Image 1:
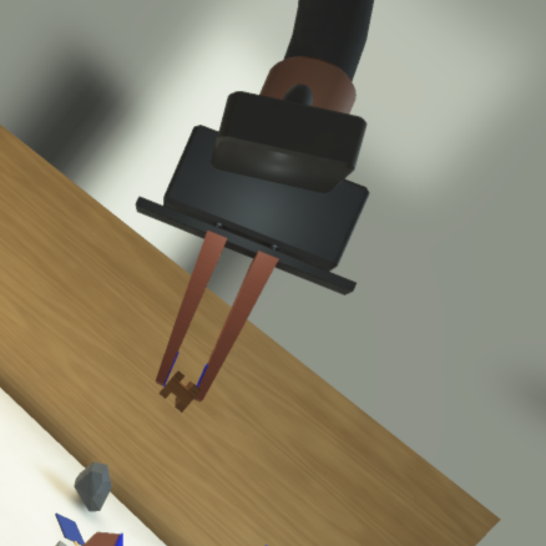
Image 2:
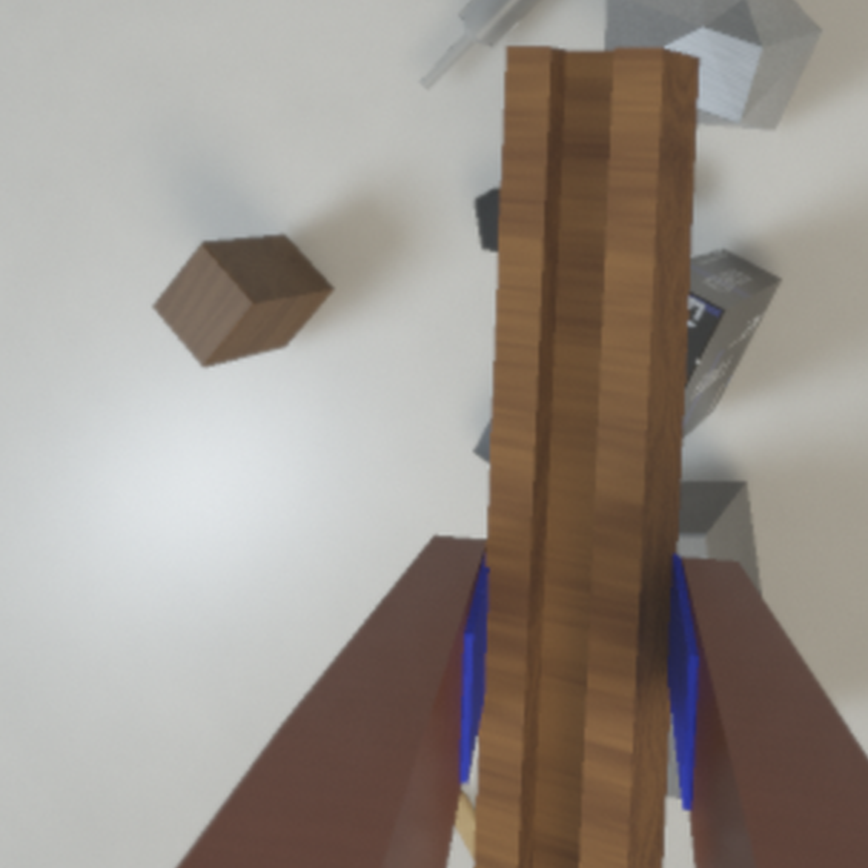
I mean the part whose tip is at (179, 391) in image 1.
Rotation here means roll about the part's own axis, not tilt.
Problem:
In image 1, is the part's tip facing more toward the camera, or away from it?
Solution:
toward
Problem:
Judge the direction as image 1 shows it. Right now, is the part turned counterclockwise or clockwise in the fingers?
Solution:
clockwise
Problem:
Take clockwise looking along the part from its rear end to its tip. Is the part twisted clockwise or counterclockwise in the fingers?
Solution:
counterclockwise
